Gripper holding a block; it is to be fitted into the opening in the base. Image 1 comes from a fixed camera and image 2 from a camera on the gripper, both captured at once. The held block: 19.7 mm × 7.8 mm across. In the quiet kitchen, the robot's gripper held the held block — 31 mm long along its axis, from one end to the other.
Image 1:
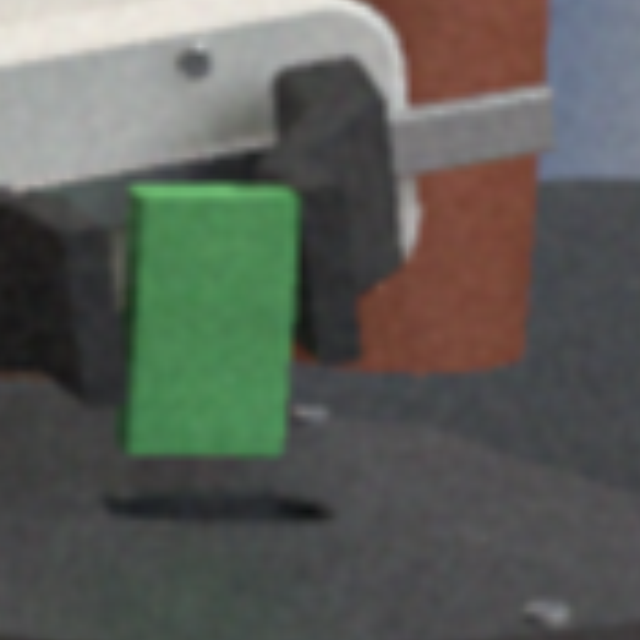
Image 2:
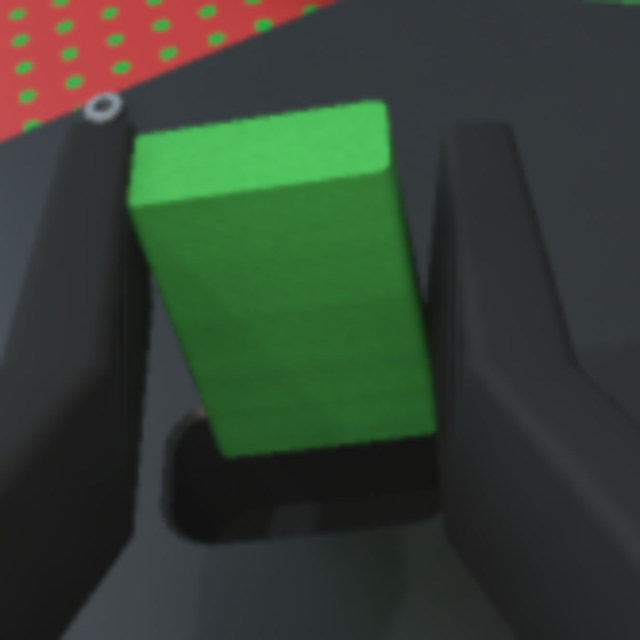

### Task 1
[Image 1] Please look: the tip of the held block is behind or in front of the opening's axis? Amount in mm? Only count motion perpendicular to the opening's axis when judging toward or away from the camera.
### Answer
In front, 1 mm

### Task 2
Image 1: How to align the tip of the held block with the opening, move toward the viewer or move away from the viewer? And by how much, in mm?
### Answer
Away, 1 mm

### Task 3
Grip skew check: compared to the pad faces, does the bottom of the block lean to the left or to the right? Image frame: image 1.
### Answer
Left

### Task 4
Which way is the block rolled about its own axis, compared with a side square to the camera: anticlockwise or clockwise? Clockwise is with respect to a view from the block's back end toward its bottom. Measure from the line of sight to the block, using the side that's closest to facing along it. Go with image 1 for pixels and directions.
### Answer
Anticlockwise
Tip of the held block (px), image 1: (197, 448)
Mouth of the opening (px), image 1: (216, 505)
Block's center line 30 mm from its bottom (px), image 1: (213, 204)
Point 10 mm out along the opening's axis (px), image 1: (221, 425)
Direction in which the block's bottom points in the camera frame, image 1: [-0.04, 0.96, 0.28]
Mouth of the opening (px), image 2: (312, 460)
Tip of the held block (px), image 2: (329, 410)
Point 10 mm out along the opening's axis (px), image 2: (291, 395)
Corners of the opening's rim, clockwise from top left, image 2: (173, 411), (453, 376), (465, 511), (165, 544)
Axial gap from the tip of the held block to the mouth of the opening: 7 mm
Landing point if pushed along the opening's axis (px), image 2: (342, 456)
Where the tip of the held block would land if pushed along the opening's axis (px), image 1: (193, 505)

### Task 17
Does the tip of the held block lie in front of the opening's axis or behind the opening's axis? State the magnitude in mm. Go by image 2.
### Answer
In front, 1 mm
